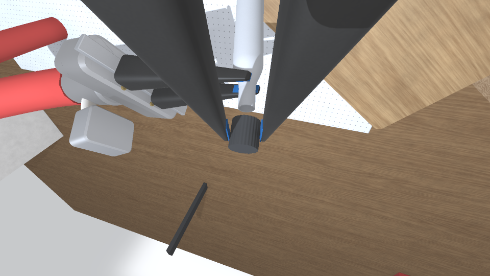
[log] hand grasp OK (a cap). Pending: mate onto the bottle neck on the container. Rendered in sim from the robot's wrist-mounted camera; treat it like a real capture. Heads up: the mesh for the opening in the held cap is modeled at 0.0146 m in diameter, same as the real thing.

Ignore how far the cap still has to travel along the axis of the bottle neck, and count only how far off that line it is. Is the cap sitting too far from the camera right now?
No
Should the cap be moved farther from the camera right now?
Yes
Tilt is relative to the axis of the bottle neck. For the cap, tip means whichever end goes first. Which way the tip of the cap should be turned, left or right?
It should be turned to the left.
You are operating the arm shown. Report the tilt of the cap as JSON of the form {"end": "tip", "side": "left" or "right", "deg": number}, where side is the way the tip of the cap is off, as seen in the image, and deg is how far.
{"end": "tip", "side": "right", "deg": 5}
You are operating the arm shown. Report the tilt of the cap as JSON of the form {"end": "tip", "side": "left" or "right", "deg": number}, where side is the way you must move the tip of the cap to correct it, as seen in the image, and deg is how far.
{"end": "tip", "side": "left", "deg": 5}
